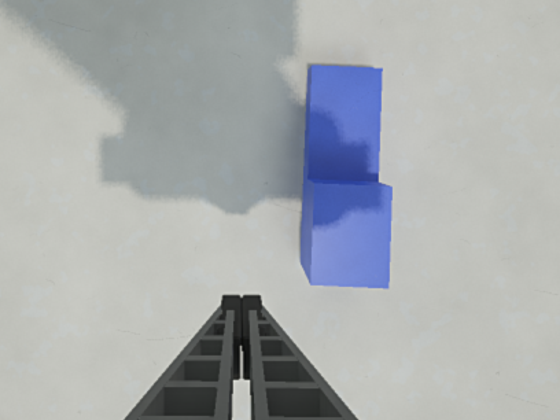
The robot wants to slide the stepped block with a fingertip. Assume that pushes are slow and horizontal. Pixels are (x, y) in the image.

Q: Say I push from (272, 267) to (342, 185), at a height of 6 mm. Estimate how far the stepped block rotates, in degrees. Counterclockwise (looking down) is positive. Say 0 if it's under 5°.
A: 15
